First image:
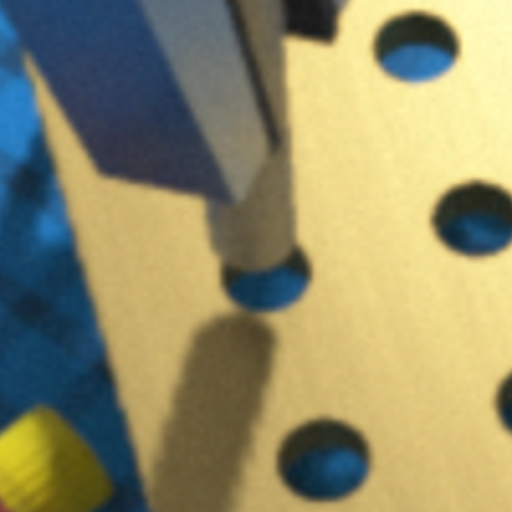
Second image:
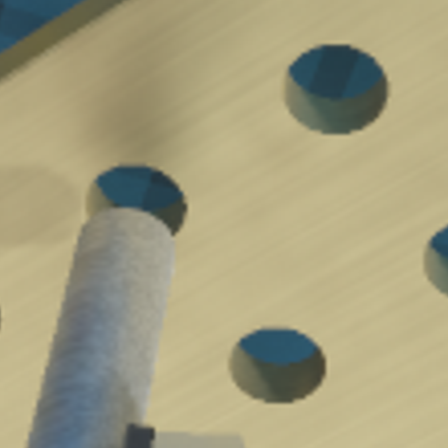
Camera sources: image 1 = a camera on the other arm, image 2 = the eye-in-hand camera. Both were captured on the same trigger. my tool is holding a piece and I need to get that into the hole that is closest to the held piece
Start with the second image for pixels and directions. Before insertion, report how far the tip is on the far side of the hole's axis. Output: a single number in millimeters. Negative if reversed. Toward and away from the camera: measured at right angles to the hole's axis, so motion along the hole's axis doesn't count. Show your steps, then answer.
The second image: tip at [127, 243], hole at [135, 207]
The first image: tip at [252, 234], hole at [265, 273]
Let g be the gap along the axis, d the offset away from the second image's camera, and s the offset to the right in the second image
s ≈ -0.2 mm
In the second image it looks 3.5 mm out along the axis: 0.58 g + 0.82 d = 3.5
In the first image it looks 4.1 mm out along the axis: 0.54 g - 0.52 d + 0.66 s = 4.1
Solving: g = 7.1 mm, d = -0.8 mm
Answer: -0.8
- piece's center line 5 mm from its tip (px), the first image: [250, 209]
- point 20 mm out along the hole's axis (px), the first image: [249, 165]
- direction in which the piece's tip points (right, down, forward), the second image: [0.11, -0.56, 0.82]
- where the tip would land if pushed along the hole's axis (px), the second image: [134, 200]
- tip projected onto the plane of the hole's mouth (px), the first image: [258, 271]
